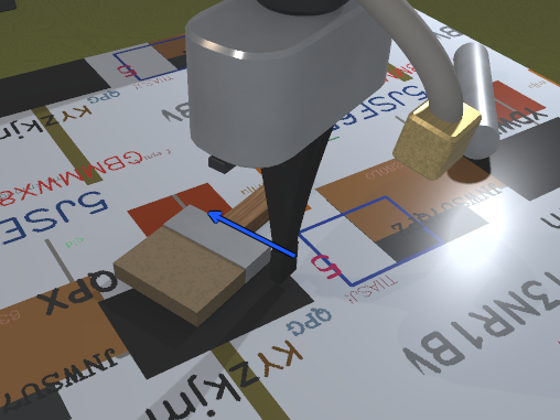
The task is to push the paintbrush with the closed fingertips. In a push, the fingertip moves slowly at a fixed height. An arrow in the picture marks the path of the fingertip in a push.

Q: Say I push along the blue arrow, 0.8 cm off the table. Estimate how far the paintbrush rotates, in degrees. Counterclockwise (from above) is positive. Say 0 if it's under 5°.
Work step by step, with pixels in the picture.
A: The push goes from (293, 255) to (210, 213).
In the picture, it goes mostly left.
The center of mass is at (217, 241).
The push's line passes above the center of mass.
Pushing left, above the center of mass, turns it counterclockwise.
Answer: 34
